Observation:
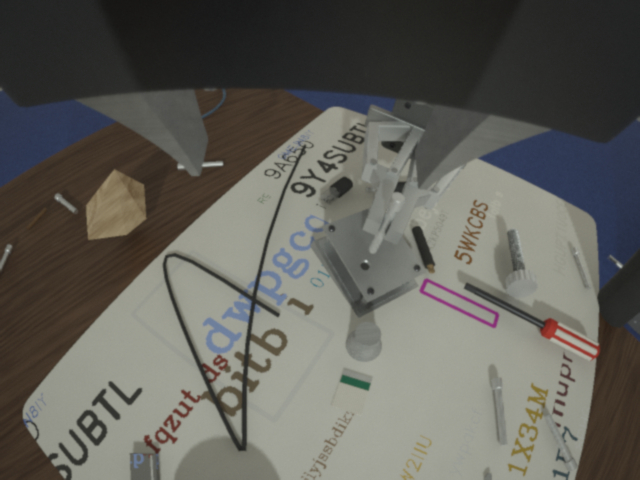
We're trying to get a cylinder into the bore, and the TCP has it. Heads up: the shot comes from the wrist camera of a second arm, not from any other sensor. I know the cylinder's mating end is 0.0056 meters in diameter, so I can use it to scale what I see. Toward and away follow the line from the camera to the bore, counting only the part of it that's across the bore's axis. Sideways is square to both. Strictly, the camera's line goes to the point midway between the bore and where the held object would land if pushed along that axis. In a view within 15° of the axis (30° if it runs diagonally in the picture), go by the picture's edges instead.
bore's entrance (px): (365, 265)
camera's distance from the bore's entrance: 25.4 cm
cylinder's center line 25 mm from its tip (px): (384, 226)
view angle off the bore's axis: 30.7°
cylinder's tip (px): (372, 250)
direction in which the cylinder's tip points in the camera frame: [-0.18, 0.61, 0.78]

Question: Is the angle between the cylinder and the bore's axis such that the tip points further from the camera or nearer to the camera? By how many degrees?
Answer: 7.2° nearer
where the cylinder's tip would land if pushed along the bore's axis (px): (364, 266)
